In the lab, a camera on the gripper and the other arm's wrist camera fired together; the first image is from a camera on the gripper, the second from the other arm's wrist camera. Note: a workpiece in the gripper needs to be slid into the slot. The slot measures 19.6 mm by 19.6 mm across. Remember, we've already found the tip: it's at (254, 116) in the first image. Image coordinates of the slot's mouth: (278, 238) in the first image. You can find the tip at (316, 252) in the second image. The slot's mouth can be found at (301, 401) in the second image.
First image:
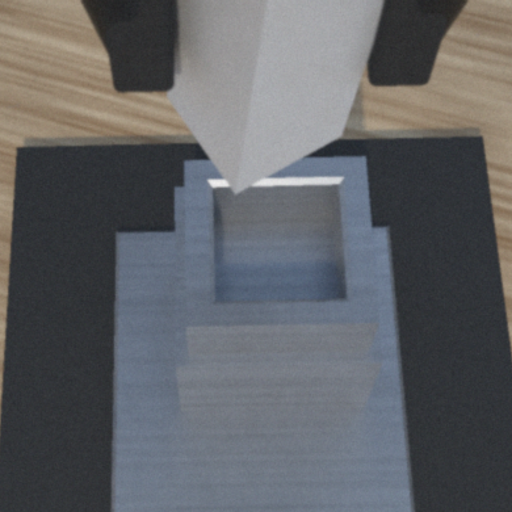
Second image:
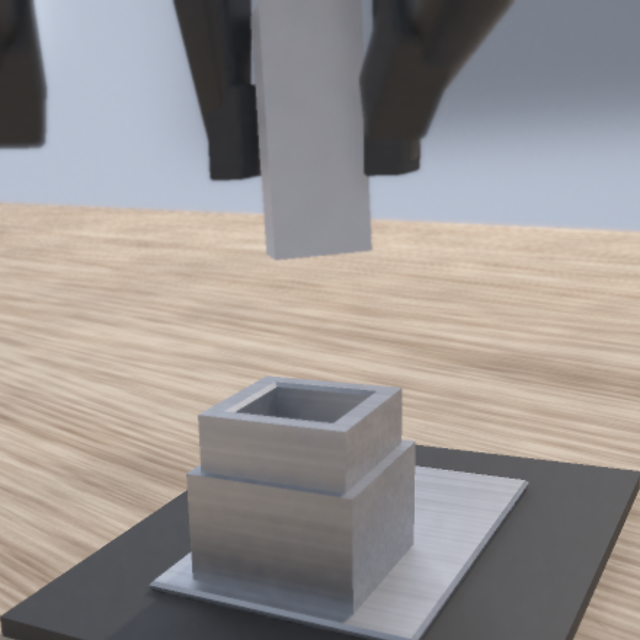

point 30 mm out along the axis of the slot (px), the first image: (291, 121)
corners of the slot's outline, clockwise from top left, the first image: (212, 184), (339, 181), (347, 296), (215, 299)
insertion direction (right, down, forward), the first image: [0.02, 0.35, 0.94]
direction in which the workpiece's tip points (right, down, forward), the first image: [-0.04, 0.30, 0.95]
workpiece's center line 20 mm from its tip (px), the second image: (310, 132)
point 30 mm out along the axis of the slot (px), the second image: (298, 237)
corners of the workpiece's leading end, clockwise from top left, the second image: (266, 254), (355, 246), (372, 251), (275, 260)
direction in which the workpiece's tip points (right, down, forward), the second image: [0.10, 0.97, 0.23]
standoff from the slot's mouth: 27.7 mm
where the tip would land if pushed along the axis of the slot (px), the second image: (319, 406)
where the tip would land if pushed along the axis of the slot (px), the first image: (248, 225)
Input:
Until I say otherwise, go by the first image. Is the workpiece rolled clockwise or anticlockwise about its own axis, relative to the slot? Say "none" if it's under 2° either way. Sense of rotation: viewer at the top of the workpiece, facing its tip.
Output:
anticlockwise
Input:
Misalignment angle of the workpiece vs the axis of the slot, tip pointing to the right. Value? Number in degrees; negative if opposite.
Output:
-4
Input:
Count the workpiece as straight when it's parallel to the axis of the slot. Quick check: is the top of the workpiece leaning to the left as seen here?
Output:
No.
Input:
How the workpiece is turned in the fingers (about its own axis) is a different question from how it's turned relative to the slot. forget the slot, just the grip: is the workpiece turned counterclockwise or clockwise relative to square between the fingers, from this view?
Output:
counterclockwise
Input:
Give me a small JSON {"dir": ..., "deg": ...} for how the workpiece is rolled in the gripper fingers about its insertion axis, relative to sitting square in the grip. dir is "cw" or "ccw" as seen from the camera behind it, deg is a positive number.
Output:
{"dir": "ccw", "deg": 31}
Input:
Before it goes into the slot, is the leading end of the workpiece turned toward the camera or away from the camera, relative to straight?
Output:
away
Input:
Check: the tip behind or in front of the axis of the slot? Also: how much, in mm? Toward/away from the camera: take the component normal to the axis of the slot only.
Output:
1.9 mm behind
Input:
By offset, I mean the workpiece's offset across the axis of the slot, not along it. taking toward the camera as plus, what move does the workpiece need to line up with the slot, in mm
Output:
+1.9 mm
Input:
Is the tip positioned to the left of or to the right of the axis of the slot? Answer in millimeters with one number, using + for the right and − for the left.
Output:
-4.7
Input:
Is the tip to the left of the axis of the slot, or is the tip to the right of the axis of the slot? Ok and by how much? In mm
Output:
4.7 mm left
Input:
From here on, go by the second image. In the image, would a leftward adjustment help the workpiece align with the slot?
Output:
Yes
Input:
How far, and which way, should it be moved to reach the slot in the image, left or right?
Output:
3.1 mm left
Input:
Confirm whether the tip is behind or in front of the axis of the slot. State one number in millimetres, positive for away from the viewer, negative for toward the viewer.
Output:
-4.0
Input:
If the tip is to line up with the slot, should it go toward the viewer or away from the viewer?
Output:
away
